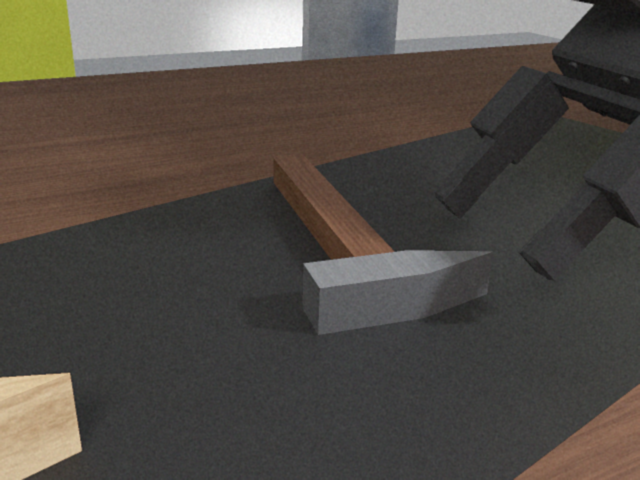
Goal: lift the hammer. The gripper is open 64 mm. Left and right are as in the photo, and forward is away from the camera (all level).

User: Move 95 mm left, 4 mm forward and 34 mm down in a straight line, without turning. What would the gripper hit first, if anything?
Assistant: The hammer
